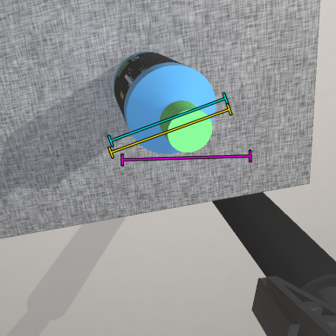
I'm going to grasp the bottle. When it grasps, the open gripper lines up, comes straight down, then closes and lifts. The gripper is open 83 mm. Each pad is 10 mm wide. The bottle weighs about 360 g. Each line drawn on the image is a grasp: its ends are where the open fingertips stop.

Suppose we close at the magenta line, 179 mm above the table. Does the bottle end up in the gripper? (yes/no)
no
